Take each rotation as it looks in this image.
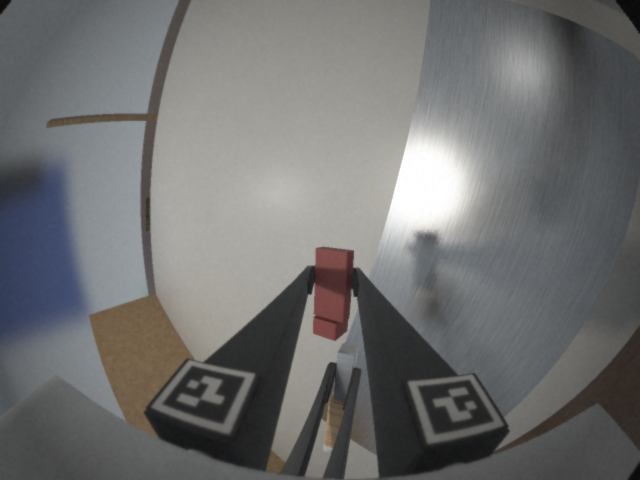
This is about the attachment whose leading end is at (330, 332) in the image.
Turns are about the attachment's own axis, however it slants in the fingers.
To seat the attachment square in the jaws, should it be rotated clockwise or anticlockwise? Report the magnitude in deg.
29 degrees anticlockwise
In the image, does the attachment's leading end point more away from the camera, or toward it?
away
